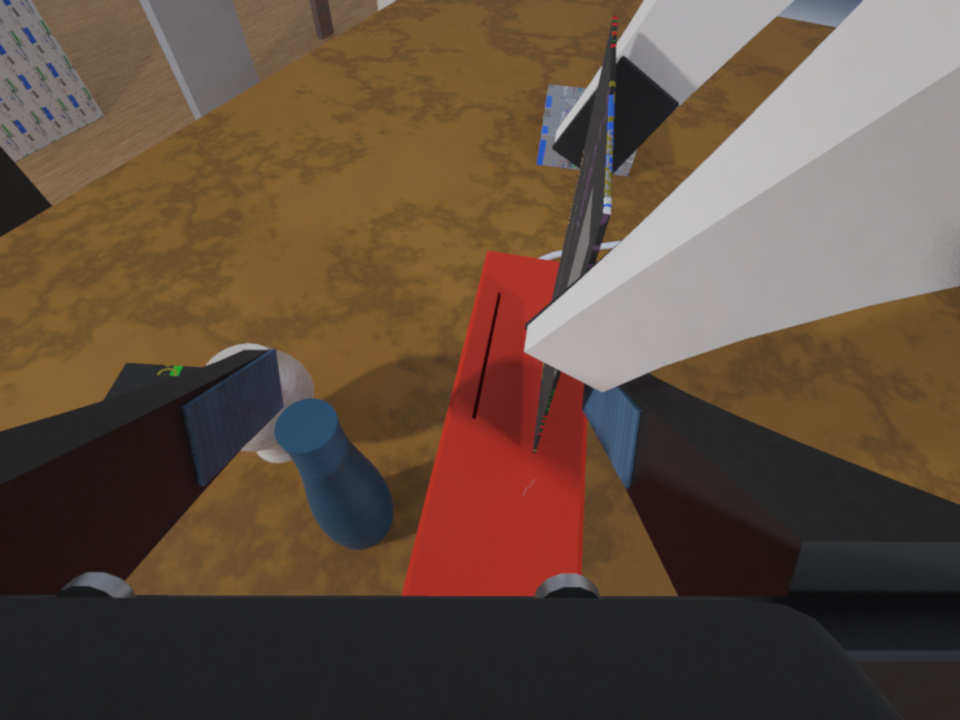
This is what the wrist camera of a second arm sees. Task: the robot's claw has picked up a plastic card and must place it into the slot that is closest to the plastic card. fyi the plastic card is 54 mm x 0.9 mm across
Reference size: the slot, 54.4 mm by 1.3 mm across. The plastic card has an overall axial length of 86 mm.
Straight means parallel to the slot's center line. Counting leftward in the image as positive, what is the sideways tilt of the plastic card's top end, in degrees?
2°

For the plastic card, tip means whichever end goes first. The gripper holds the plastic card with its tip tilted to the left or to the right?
The tip is tilted to the right.

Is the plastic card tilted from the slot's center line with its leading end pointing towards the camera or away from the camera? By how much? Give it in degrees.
away, 4°

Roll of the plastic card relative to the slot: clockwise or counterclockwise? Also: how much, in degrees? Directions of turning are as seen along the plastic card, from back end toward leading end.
0°

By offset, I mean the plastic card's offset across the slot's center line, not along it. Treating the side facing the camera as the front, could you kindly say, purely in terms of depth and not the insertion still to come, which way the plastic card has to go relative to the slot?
Toward the back

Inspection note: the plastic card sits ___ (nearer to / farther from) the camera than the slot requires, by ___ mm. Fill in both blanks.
Nearer to, 8.8 mm
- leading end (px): (543, 373)
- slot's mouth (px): (488, 349)
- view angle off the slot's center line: 37°
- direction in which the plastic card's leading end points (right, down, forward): [0.00, 0.52, 0.85]
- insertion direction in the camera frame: [-0.05, 0.57, 0.82]
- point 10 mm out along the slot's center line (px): (490, 330)
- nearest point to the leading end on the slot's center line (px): (489, 340)
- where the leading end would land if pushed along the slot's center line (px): (540, 381)
